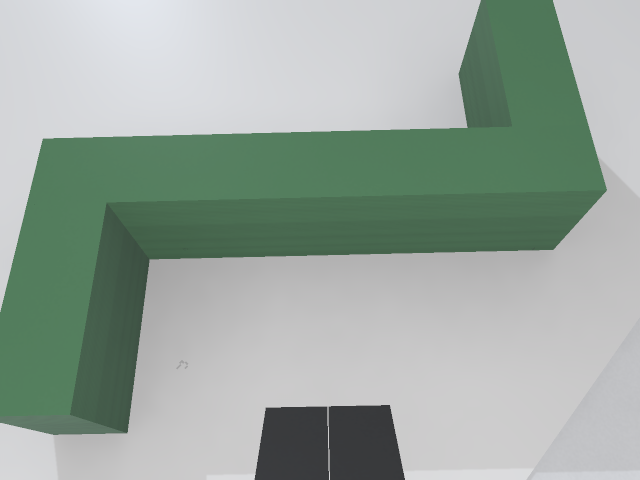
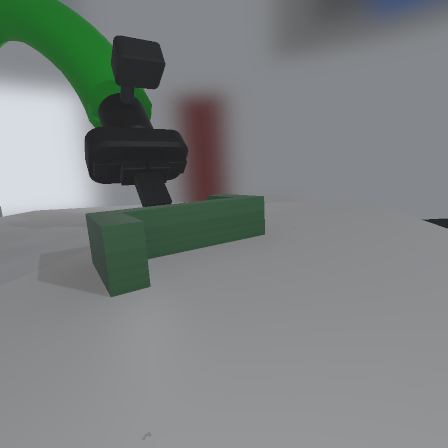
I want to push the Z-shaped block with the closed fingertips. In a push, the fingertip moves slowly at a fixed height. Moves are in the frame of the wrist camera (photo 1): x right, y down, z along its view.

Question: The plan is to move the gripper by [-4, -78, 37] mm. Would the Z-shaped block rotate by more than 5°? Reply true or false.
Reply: false

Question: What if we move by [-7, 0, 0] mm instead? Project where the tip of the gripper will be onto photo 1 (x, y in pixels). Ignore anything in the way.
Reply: [293, 429]

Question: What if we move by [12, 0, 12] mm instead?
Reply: [379, 411]

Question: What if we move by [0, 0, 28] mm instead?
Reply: [326, 392]

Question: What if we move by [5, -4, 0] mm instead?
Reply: [350, 410]
